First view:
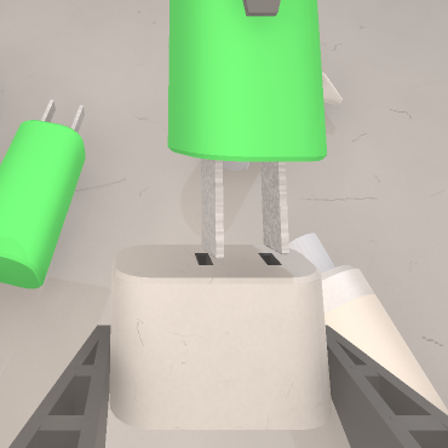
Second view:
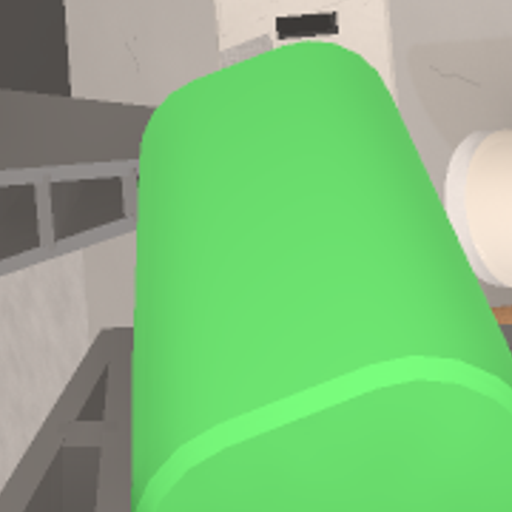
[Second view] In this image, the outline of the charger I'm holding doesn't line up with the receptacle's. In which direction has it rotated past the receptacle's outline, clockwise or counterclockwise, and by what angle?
Counterclockwise, 16°.
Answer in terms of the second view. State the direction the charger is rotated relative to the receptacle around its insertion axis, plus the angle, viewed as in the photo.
counterclockwise, 16°
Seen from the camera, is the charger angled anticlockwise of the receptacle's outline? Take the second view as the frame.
Yes
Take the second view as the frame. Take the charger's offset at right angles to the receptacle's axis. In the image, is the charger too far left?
Yes
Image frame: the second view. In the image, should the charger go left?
No
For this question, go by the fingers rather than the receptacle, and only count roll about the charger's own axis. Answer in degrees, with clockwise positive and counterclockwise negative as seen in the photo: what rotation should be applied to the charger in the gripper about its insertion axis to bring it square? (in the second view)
+21°
